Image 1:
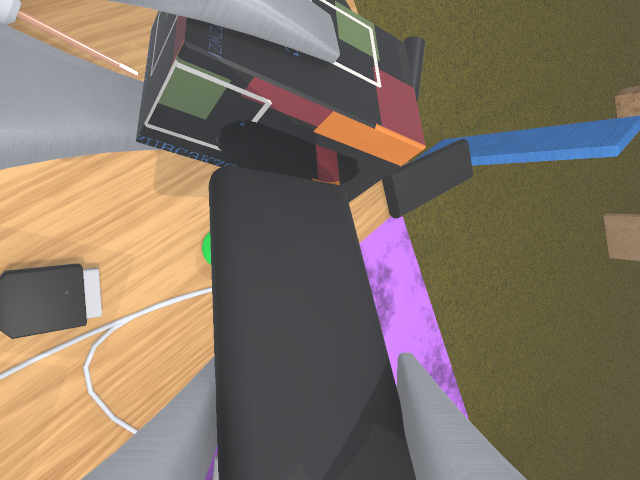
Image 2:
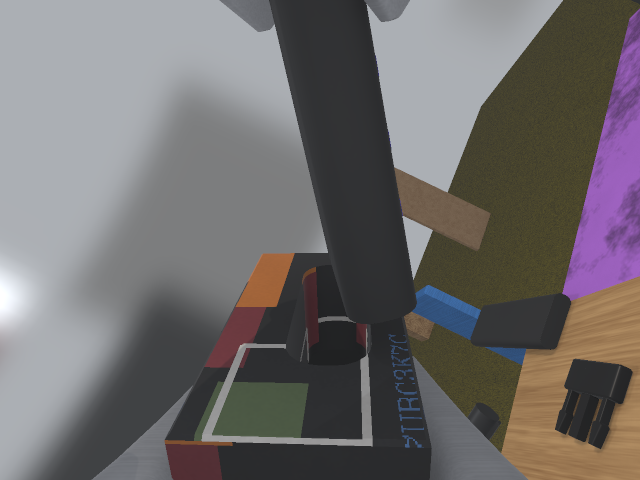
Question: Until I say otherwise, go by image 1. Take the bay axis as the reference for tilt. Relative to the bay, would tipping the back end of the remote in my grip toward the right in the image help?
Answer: No
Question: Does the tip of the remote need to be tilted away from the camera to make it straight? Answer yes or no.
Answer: no
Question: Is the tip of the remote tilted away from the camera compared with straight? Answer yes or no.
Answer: yes
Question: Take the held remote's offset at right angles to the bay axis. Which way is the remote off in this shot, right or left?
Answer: It's off to the left.
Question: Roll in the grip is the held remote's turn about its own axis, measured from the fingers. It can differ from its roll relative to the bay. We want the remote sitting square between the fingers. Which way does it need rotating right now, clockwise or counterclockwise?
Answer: It needs rotating counterclockwise, by 26°.
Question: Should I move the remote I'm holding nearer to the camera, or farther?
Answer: I should move it nearer.
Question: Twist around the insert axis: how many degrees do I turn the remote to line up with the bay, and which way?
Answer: 9°, clockwise
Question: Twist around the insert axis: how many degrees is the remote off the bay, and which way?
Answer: 9°, counterclockwise
